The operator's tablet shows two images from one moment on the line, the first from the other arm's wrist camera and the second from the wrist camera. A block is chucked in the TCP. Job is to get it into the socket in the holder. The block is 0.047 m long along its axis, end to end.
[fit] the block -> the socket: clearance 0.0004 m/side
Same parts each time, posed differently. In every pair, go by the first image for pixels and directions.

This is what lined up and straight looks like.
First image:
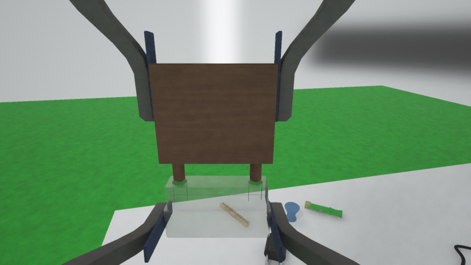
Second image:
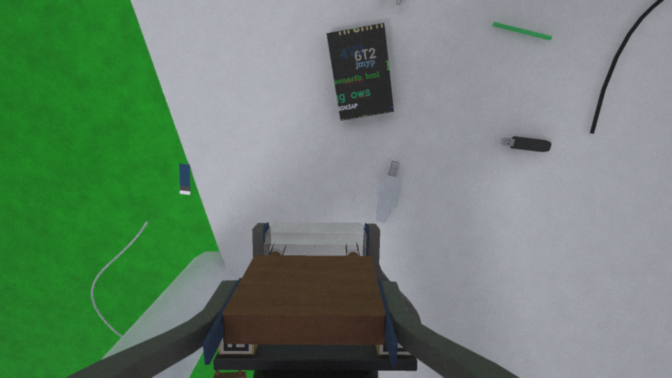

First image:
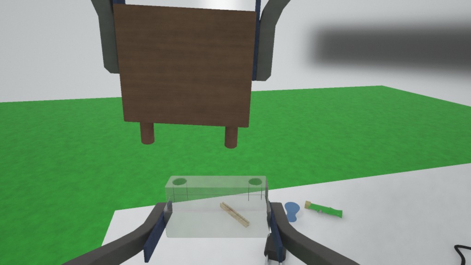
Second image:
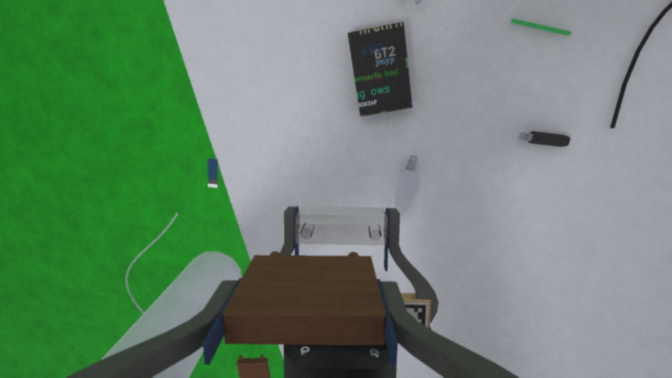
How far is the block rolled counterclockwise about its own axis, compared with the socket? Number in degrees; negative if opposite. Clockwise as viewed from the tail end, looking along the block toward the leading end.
0

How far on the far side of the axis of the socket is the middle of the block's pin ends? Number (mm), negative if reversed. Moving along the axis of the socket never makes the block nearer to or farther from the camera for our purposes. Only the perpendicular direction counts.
-1.4

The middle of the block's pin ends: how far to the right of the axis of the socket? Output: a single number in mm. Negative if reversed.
-10.7

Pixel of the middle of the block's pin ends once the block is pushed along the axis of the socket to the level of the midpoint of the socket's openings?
(192, 184)

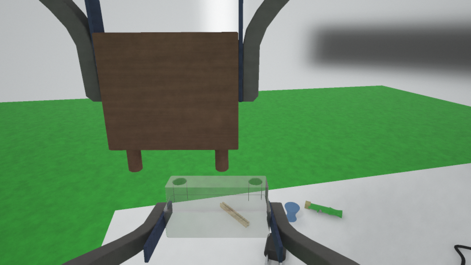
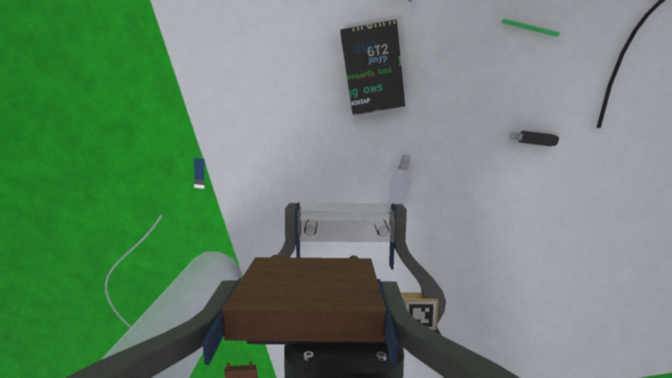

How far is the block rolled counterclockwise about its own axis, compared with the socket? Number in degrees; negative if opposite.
0

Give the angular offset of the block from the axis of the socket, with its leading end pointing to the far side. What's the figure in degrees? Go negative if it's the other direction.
-3

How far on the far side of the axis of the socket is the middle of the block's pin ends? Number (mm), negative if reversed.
-6.7

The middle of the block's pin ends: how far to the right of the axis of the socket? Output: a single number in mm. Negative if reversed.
-14.9

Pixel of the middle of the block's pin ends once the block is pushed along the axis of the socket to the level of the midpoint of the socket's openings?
(180, 193)

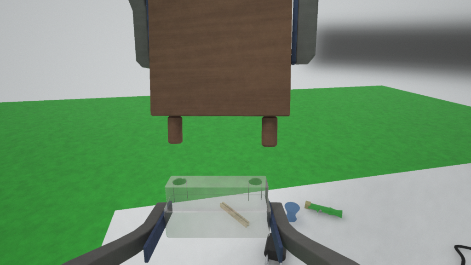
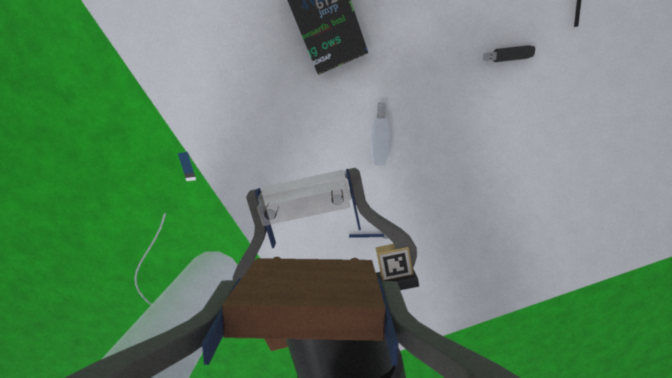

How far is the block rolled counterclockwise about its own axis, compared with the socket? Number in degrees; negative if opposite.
-13

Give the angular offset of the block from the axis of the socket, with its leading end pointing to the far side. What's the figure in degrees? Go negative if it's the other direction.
-13

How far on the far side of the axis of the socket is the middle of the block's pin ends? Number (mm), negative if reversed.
-16.1

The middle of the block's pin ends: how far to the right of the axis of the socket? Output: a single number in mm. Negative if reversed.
1.3

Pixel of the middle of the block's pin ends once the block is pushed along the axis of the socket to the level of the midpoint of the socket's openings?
(221, 203)

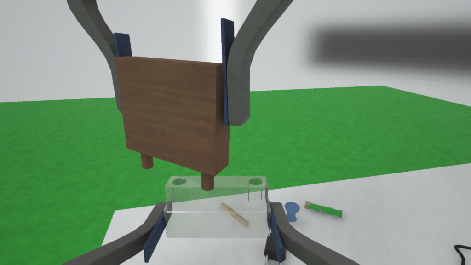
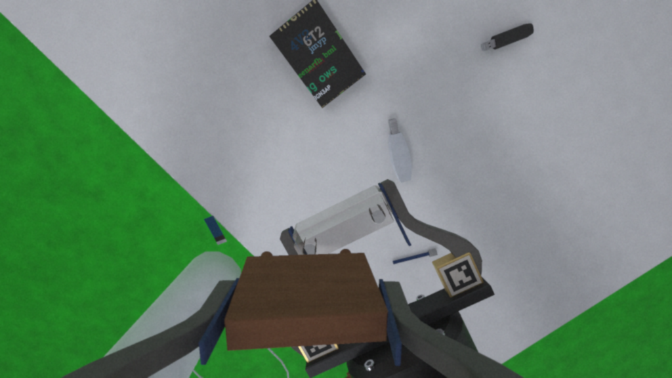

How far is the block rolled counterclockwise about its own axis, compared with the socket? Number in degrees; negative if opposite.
-27

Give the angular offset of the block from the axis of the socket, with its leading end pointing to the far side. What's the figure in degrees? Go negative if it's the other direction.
3

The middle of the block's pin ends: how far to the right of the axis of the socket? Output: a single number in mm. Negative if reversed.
-17.3

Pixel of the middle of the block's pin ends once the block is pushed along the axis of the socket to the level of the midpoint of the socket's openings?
(176, 181)

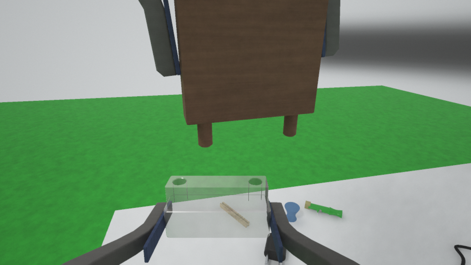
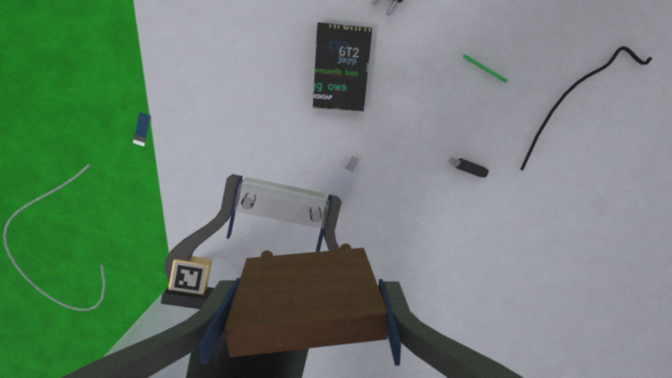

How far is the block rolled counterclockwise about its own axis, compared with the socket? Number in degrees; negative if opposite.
17

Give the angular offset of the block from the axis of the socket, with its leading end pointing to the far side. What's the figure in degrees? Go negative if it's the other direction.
4

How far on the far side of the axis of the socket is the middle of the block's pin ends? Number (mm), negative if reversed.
-8.5

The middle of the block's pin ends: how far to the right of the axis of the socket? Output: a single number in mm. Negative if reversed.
12.7

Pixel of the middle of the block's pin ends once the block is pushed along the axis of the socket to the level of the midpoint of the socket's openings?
(248, 191)
